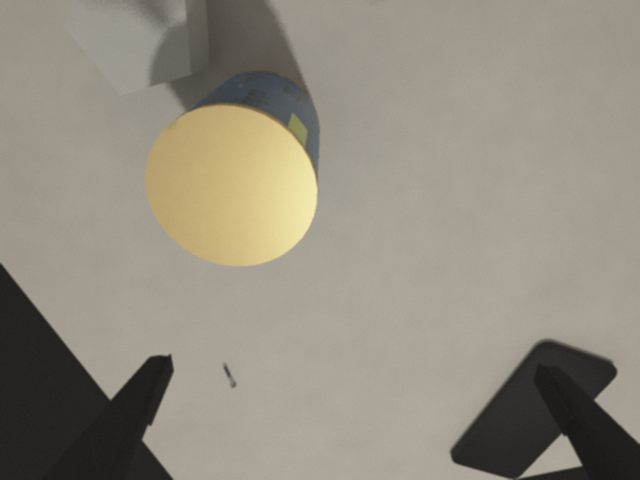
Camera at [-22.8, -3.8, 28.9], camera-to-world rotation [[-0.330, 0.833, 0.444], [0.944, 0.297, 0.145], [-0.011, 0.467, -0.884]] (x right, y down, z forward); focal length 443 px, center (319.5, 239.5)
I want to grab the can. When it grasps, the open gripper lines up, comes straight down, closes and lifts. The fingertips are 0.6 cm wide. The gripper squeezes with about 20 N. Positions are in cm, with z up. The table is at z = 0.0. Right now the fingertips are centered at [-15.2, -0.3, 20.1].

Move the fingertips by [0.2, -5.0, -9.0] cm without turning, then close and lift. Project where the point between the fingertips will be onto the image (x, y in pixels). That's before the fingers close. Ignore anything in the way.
[230, 188]

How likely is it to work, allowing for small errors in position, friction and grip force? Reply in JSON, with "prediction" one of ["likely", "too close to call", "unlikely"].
{"prediction": "too close to call"}

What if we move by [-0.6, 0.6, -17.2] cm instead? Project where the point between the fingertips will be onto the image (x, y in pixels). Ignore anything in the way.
[350, 156]

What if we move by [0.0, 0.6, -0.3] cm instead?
[373, 364]
